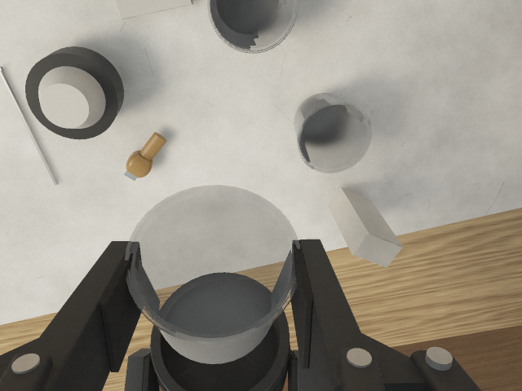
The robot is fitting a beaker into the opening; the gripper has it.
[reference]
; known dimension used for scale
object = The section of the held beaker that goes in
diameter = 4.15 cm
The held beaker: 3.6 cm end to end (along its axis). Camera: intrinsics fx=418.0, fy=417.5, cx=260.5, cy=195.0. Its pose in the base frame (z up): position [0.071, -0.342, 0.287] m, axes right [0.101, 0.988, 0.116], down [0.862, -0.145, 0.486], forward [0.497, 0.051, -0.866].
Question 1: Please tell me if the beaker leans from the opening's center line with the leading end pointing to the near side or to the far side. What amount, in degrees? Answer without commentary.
far side, 1°
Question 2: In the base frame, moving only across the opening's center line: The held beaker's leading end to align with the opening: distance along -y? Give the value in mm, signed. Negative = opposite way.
0.1
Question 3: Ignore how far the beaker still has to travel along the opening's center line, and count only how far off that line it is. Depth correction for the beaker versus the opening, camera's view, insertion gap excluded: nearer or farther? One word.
nearer
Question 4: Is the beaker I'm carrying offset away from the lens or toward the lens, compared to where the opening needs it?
It's offset away from the lens.
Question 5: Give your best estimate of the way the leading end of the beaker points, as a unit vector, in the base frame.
[0.91, -0.12, -0.40]
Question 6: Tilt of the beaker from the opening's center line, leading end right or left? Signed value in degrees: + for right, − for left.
-3
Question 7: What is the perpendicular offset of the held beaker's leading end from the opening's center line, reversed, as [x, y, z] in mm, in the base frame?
[1.6, -0.1, 3.8]
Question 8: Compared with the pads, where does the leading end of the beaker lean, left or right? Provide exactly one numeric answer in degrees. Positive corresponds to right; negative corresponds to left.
-3
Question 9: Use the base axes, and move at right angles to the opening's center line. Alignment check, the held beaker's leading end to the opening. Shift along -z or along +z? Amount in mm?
+z, 3.8 mm
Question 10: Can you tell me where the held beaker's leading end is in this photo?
[216, 303]
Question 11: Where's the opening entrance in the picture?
[220, 334]
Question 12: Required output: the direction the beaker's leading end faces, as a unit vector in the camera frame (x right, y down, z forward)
[-0.08, 0.60, 0.79]
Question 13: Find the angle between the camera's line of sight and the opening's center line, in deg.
20°
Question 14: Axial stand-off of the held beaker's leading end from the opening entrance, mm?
20.0 mm
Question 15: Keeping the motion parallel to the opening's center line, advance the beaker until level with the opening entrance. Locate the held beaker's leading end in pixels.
[219, 324]
